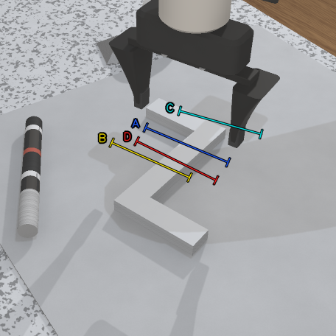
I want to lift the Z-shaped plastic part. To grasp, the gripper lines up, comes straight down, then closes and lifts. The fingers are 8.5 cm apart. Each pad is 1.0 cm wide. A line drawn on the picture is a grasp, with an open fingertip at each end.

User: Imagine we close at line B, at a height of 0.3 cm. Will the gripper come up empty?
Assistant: No.
